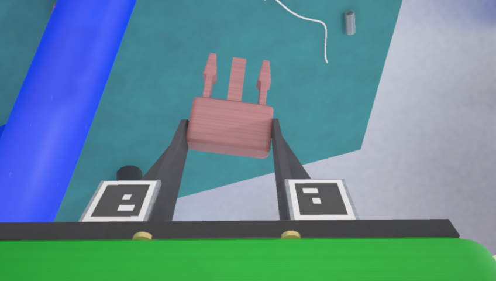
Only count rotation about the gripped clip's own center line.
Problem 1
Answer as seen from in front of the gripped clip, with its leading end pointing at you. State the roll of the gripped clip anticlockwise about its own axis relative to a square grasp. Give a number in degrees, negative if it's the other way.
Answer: +5.2
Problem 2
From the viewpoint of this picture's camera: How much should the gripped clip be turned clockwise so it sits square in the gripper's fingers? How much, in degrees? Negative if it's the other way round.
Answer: -5.2
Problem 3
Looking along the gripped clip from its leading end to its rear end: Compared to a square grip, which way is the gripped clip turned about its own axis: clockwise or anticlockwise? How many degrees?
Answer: Anticlockwise, 5.2 deg
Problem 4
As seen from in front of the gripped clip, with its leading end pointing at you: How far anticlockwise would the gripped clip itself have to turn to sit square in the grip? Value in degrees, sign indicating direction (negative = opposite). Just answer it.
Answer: -5.2
